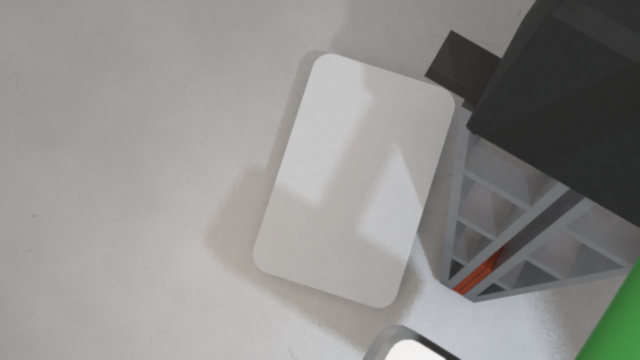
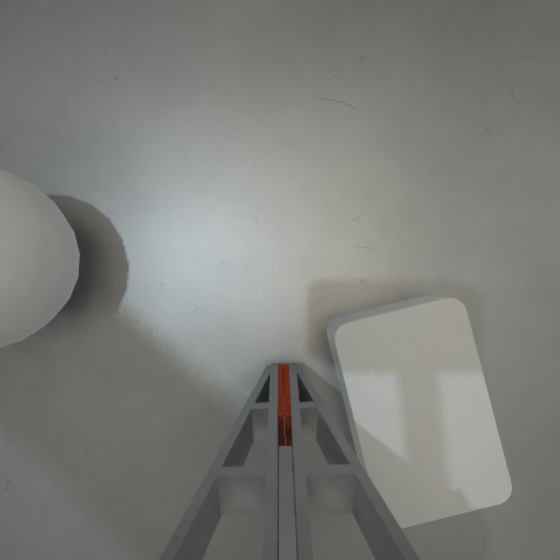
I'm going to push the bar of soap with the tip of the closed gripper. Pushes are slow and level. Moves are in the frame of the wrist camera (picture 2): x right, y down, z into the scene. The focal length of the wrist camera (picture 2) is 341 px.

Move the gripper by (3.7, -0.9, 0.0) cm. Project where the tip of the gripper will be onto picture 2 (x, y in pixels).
(363, 359)

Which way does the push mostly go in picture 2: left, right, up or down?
right

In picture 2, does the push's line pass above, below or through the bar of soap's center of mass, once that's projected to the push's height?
Above it

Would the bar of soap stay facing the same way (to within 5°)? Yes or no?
No

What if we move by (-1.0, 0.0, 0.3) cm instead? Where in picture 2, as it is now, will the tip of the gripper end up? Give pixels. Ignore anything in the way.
(262, 377)

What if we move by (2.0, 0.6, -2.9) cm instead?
(338, 418)
